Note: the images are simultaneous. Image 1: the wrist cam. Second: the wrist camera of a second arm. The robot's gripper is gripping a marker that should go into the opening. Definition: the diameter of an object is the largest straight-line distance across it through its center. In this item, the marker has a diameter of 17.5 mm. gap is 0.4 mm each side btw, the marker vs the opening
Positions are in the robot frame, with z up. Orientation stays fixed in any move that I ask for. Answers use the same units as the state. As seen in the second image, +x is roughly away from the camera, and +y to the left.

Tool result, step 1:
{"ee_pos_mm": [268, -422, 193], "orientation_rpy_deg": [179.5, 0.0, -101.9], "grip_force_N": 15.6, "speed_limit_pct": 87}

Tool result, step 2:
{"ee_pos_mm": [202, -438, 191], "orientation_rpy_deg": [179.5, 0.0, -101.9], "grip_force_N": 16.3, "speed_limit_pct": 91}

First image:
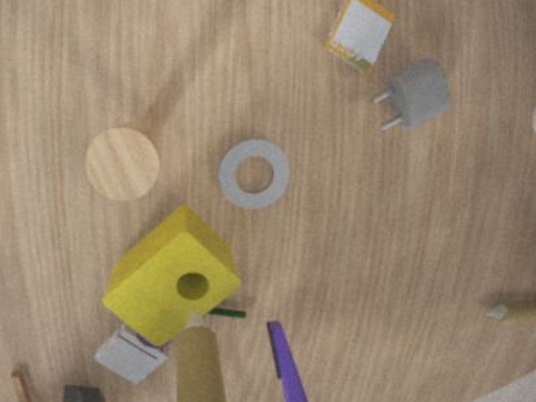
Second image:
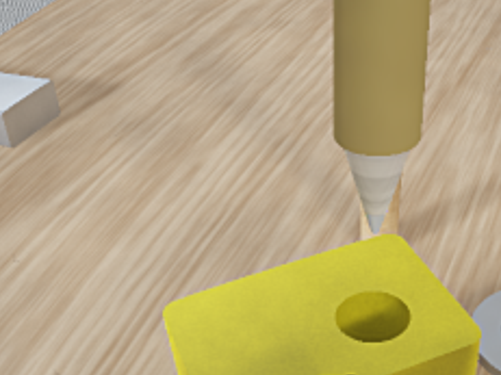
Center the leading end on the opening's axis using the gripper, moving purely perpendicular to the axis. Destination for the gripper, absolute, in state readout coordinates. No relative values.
[202, -438, 191]

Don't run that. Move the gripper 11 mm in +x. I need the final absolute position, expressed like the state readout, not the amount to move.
[213, -438, 191]

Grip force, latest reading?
16.3 N

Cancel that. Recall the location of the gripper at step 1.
[268, -422, 193]
